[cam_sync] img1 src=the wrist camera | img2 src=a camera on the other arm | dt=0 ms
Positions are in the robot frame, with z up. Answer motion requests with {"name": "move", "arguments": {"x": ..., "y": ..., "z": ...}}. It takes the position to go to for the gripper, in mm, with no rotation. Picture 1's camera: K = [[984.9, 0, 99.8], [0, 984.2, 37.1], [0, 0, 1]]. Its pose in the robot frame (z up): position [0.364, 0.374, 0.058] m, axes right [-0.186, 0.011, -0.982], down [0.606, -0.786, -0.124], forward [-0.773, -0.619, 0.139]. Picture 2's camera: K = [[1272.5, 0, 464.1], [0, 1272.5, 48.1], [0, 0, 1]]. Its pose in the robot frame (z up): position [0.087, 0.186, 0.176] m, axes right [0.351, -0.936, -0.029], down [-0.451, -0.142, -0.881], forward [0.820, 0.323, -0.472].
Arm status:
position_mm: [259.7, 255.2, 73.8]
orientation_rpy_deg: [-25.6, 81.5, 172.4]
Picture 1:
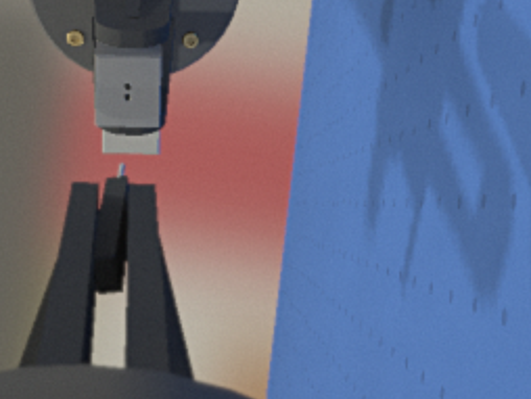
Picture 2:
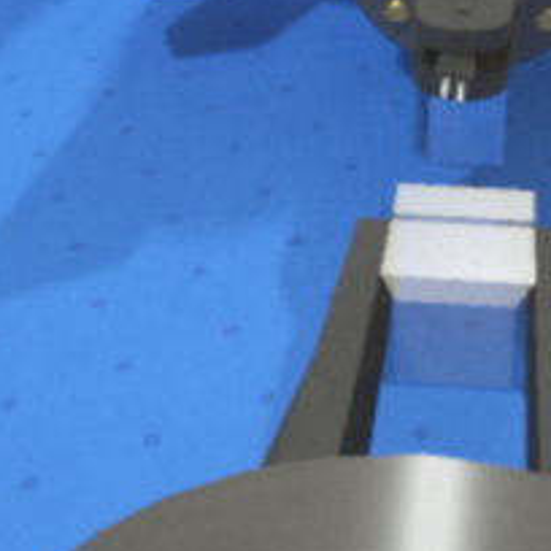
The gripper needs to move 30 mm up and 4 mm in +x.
{"name": "move", "arguments": {"x": 263.7, "y": 255.2, "z": 103.8}}
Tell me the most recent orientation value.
[-25.6, 81.5, 172.4]
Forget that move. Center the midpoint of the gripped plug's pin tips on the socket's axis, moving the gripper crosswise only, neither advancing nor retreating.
{"name": "move", "arguments": {"x": 260.8, "y": 251.6, "z": 73.4}}
